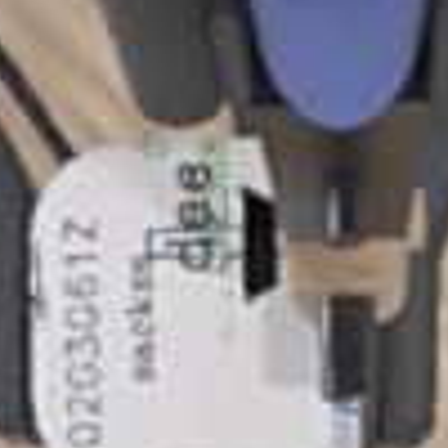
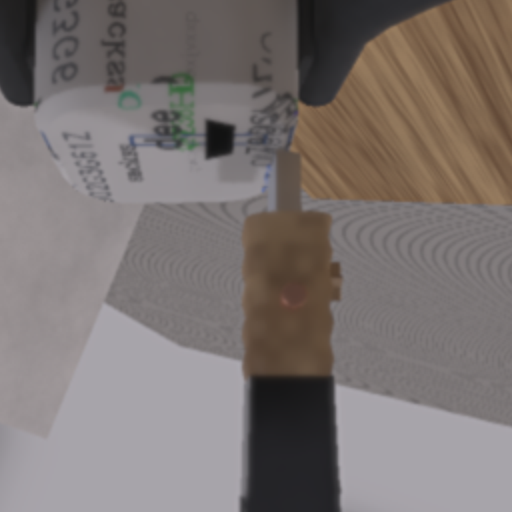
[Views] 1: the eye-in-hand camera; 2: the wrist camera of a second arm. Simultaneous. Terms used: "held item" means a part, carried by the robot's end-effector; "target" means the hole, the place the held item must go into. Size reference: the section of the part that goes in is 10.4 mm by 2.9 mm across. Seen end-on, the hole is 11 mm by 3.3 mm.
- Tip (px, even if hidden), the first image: (346, 276)
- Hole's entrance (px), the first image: (260, 243)
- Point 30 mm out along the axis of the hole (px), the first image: (234, 96)
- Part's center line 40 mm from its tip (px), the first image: (340, 71)
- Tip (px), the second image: (284, 165)
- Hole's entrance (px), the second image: (219, 140)
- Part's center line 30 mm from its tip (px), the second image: (286, 423)
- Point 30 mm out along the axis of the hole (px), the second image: (220, 406)
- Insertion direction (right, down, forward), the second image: [0.00, -1.00, 0.09]
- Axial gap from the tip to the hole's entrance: 2 mm
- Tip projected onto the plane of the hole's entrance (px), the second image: (284, 152)
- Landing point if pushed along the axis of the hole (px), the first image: (347, 282)
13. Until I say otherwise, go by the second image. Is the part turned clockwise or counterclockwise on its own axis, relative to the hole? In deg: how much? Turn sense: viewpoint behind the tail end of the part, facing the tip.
0 degrees
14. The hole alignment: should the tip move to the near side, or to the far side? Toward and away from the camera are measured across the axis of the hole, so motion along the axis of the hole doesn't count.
Near side
